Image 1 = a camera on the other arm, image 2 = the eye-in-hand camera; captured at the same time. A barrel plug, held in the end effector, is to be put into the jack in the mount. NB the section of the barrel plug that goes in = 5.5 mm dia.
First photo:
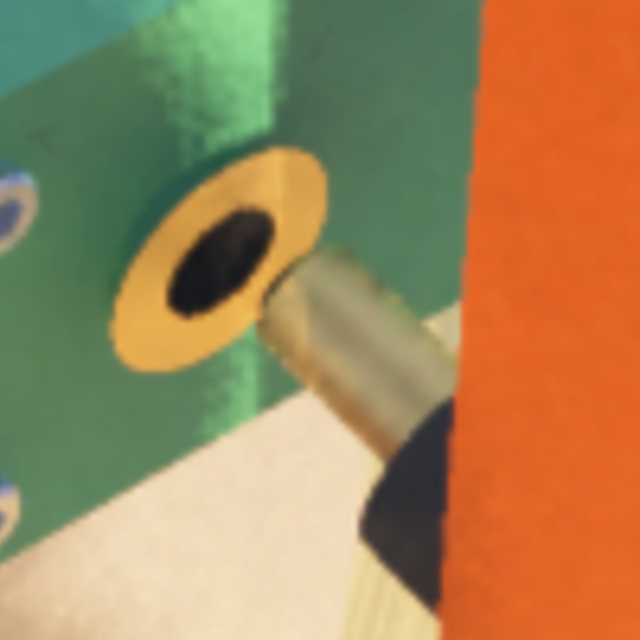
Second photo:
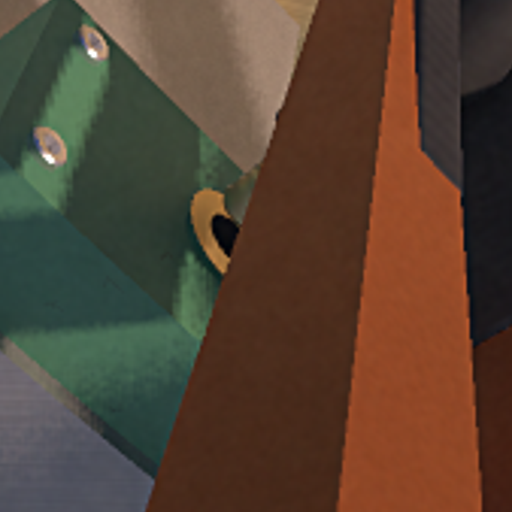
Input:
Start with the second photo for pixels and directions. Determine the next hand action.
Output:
Tilt the barrel plug's rear end 4 deg toward the bottom of the picture and 3 deg toward the viewer, pivoting on its tip. Move the barrel plug 1.9 mm toward the bottom of the picture and 0.6 mm away from the viewer. Then slide it straight in.
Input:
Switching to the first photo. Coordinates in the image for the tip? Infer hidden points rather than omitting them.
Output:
[292, 283]
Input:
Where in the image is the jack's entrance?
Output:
[220, 262]
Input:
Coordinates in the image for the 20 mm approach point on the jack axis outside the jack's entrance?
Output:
[519, 555]
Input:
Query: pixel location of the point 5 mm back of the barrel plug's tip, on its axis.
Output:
[367, 358]
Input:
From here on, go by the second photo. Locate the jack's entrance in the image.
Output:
[230, 238]
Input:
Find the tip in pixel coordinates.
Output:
[236, 213]
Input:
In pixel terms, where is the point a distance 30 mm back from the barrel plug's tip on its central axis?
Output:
[455, 43]
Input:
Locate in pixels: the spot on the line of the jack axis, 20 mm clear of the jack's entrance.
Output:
[376, 144]
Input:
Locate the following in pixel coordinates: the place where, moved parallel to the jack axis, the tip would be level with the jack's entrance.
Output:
[217, 225]
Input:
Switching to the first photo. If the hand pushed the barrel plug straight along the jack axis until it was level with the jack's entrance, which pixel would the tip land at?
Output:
[254, 246]
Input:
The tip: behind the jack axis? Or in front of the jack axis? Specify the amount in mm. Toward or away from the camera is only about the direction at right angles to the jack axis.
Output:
behind, 1.3 mm
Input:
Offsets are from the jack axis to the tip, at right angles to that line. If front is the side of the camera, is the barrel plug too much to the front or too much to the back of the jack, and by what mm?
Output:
Too much to the back, 1.3 mm.
